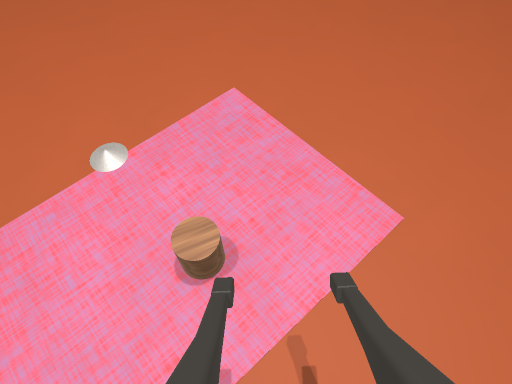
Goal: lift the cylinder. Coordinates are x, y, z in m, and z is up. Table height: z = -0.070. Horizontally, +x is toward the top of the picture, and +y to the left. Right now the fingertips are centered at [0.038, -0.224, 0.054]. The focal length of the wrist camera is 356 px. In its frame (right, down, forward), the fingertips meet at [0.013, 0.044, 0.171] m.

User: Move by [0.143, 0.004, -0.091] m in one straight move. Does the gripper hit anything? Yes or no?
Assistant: No
